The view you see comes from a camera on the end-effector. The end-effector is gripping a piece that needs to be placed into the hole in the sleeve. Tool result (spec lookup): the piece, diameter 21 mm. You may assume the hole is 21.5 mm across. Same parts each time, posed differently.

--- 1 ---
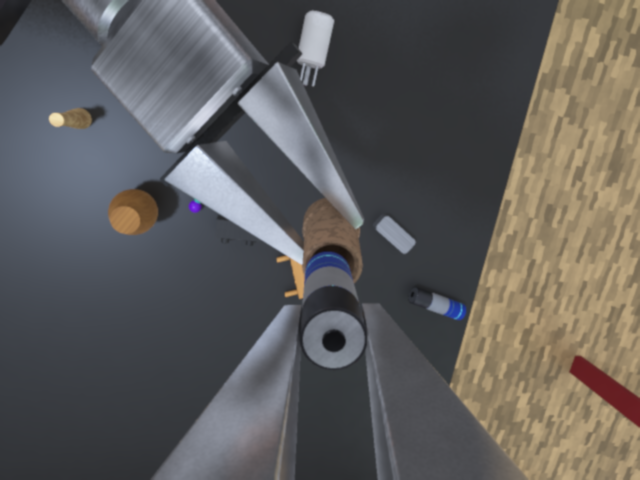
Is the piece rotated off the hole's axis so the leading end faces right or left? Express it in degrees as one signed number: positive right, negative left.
-2
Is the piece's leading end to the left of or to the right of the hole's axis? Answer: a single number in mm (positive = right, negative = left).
-2.3
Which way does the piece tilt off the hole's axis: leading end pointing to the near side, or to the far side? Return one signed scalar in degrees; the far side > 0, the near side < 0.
15
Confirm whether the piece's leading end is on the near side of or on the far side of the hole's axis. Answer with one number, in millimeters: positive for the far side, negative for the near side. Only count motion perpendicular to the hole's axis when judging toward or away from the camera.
0.9
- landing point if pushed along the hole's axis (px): [327, 268]
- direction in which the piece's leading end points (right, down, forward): [-0.01, -0.22, 0.97]

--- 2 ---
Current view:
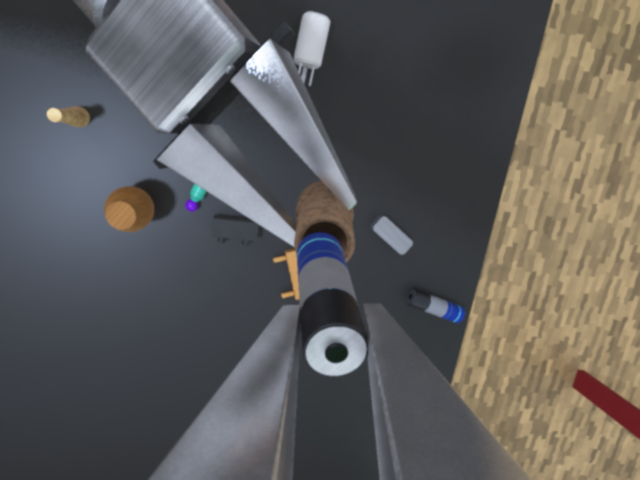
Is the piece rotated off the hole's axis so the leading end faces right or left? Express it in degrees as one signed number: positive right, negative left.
-5
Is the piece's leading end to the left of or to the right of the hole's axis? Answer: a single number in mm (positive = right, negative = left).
-2.3
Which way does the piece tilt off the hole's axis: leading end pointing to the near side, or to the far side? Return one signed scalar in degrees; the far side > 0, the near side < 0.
1
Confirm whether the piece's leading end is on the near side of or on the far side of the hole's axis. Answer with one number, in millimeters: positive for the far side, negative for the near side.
1.7
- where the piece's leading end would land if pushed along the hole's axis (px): [319, 247]
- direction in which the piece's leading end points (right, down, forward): [-0.07, -0.42, 0.91]

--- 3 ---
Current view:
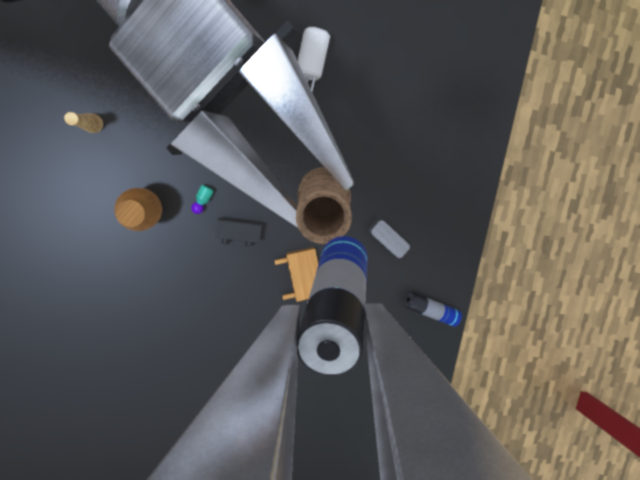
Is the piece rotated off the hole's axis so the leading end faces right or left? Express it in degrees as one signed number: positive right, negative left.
6
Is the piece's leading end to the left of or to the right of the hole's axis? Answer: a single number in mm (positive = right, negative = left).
9.2
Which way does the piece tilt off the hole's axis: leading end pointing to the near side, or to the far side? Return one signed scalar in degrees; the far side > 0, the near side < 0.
0
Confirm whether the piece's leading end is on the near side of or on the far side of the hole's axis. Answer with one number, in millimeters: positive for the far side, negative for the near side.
10.1
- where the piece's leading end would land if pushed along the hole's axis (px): [342, 235]
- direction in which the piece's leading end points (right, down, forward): [0.12, -0.38, 0.92]

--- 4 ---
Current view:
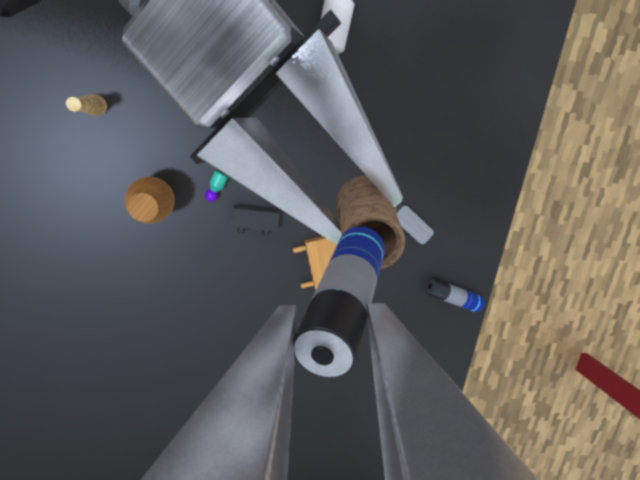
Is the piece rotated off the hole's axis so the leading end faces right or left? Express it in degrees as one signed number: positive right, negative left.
14
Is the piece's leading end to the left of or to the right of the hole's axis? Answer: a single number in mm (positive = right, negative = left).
-5.6
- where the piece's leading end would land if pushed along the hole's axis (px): [361, 244]
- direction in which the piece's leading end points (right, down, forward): [0.26, -0.47, 0.84]
